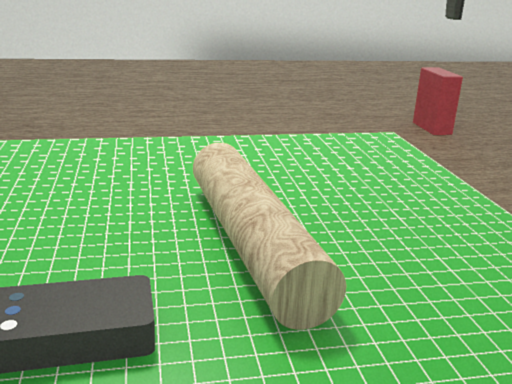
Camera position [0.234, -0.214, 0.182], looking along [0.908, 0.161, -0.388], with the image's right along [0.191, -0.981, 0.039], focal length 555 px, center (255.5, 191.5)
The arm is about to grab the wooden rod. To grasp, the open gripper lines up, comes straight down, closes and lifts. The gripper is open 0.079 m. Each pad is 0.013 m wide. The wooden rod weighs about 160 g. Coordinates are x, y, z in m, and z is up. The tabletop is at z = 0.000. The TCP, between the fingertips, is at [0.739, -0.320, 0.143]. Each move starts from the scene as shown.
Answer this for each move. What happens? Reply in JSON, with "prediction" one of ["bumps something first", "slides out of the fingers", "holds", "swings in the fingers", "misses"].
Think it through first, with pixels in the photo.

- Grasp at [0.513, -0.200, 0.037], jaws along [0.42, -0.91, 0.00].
Open fingertips: [248, 246] and [381, 235]
Their height above the table: 0.037 m
Way in: clear.
The fingers overlap it by 0.005 m from their tips.
They meet a corner or a slope.
That's too steep for friction to hold.
Answer: {"prediction": "slides out of the fingers"}

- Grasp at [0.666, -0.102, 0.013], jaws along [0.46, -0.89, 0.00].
Open fingertips: [169, 173] and [260, 167]
Their height above the table: 0.013 m
Way in: clear.
Between the pads: nothing. They close 0.006 m to the side of it.
Answer: {"prediction": "misses"}

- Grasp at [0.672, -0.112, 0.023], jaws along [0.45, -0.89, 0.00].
Open fingertips: [182, 160] and [272, 156]
Their height above the table: 0.023 m
Way in: clear.
Between the pads: nothing. They close 0.006 m to the side of it.
Answer: {"prediction": "misses"}

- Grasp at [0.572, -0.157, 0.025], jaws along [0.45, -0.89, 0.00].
Open fingertips: [202, 213] and [314, 204]
Their height above the table: 0.025 m
Way in: clear.
The fingers overlap it by 0.017 m from their tips.
Width at the pads: 0.040 m
Once gripped, the pads press on it about 15° from head-on.
Weight: about 160 g
Center of mass: [253, 216], 0.002 m horizontally from the middle of where it's gripped
The pads can hold that.
Answer: {"prediction": "holds"}

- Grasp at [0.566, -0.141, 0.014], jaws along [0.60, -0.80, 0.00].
Open fingertips: [178, 235] and [284, 216]
Their height above the table: 0.014 m
Way in: clear.
The fingers overlap it by 0.028 m from their tips.
Width at the pads: 0.042 m
Once gripped, the pads press on it about 5° from head-on.
Weight: about 160 g
Center of mass: [253, 216], 0.007 m horizontally from the middle of where it's gripped
The pads can hold that.
Answer: {"prediction": "holds"}

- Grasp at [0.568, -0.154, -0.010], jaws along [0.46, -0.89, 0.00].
Open fingertips: [195, 263] and [304, 251]
Their height above the table: -0.010 m
Way in: a finger hits the table at [303, 234].
Answer: {"prediction": "bumps something first"}
